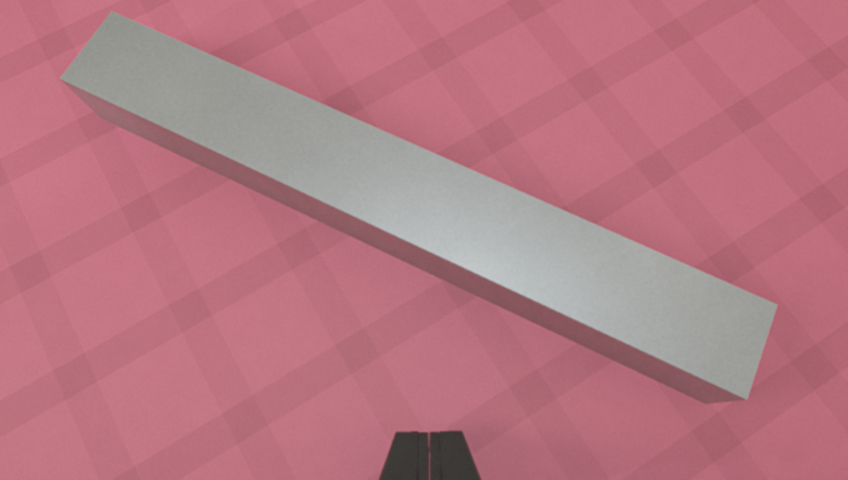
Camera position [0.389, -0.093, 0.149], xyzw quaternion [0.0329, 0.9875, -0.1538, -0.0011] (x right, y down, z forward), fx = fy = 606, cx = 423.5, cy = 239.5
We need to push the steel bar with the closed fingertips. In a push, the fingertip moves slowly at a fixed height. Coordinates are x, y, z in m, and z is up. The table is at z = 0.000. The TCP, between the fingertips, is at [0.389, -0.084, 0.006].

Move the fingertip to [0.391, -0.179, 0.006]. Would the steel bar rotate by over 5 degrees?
Yes
